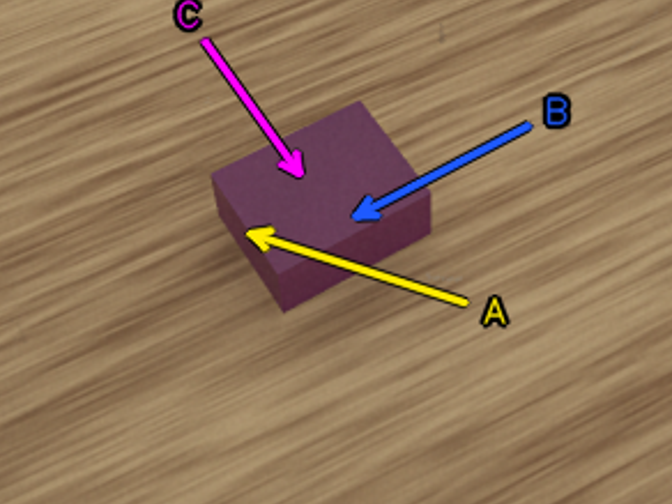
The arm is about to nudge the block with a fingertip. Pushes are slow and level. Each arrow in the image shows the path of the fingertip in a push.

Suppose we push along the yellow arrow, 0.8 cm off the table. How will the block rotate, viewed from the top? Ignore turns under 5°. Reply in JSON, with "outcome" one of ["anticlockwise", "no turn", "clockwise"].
{"outcome": "clockwise"}
